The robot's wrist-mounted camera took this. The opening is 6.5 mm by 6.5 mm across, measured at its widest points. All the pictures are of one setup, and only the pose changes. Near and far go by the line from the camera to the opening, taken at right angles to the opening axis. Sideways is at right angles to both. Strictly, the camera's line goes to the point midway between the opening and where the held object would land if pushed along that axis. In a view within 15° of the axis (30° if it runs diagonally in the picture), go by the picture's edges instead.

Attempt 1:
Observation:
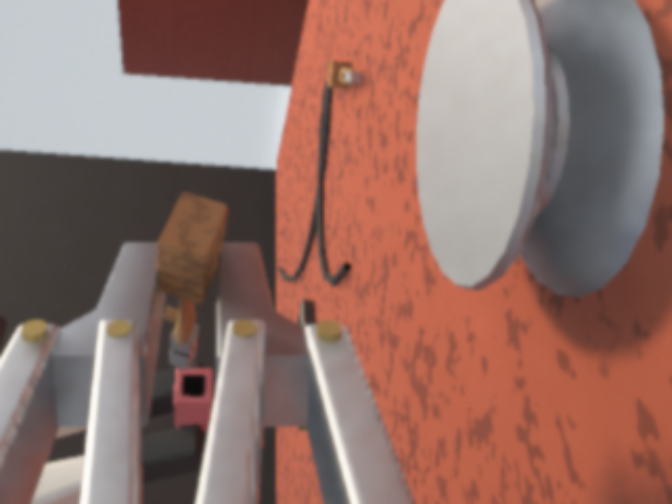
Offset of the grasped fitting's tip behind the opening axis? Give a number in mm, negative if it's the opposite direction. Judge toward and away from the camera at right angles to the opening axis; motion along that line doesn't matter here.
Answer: +2.0
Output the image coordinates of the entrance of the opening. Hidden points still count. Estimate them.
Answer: (193, 385)
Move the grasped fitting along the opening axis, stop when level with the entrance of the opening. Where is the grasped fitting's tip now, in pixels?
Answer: (183, 379)

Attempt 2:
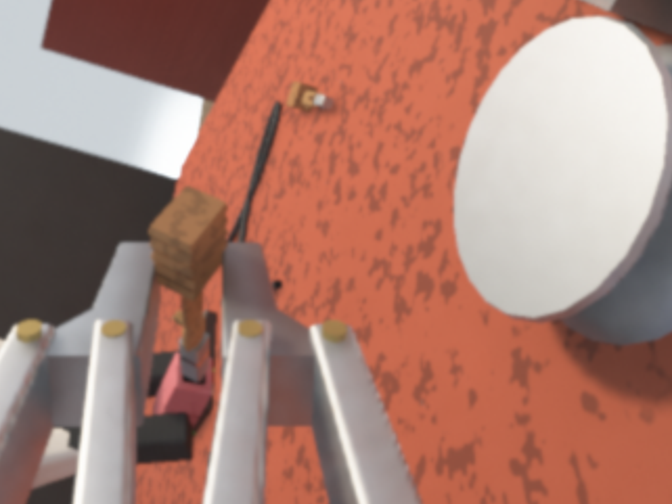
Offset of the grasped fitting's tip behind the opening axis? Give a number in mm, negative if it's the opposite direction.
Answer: 0.0
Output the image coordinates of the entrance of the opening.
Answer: (194, 372)
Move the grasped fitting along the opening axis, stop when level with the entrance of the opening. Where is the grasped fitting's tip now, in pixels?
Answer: (194, 372)

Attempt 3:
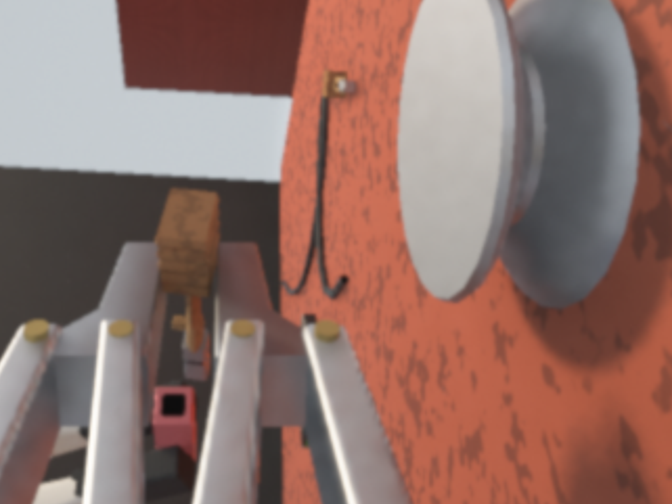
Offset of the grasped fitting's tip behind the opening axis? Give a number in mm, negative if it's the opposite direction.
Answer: +3.6
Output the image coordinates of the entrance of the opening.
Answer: (173, 404)
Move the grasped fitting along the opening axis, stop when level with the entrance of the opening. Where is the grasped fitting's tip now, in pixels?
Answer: (198, 389)

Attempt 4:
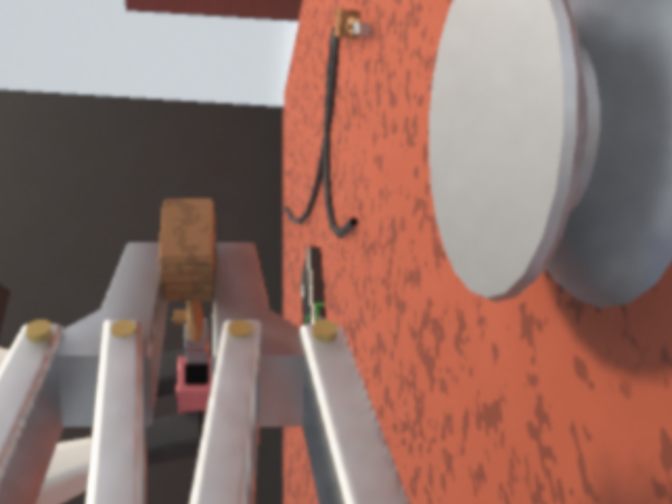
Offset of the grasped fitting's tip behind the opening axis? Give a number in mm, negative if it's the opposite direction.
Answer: +3.7
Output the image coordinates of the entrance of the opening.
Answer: (196, 373)
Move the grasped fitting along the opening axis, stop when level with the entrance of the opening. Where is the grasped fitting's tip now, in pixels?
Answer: (198, 359)

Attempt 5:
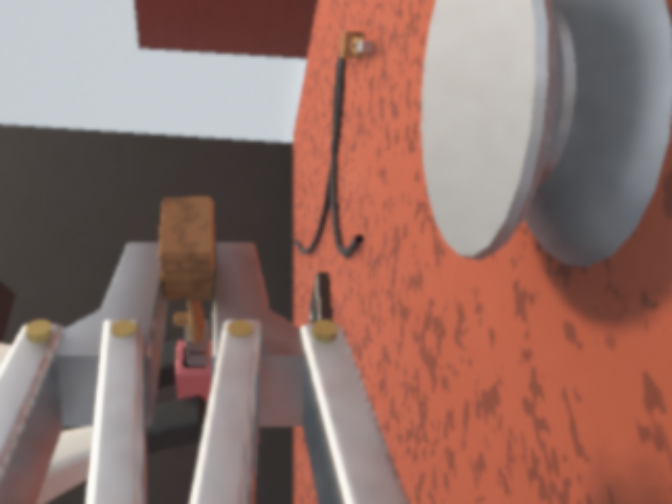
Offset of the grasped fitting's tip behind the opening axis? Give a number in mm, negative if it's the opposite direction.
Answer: -1.3
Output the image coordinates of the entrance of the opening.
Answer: (195, 356)
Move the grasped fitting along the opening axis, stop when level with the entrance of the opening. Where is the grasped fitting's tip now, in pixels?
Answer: (199, 360)

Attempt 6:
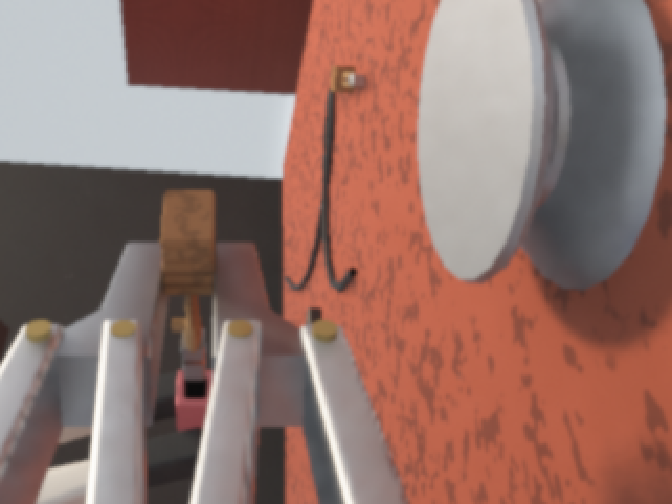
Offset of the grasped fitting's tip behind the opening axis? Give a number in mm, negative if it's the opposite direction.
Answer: 0.0
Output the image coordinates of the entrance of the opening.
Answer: (195, 387)
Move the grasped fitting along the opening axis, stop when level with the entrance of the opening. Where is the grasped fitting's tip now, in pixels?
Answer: (195, 387)
